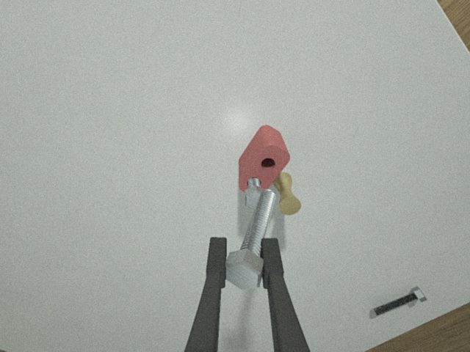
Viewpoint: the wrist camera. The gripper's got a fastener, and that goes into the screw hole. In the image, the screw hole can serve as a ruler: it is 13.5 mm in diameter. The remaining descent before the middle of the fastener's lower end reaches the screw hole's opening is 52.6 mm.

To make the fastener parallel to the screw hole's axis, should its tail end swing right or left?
right
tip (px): (268, 195)
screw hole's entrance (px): (268, 164)
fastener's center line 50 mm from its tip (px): (253, 240)
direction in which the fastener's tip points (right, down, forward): [0.28, -0.47, 0.83]
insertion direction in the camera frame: [0.01, -0.49, 0.87]
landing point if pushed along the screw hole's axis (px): (262, 164)
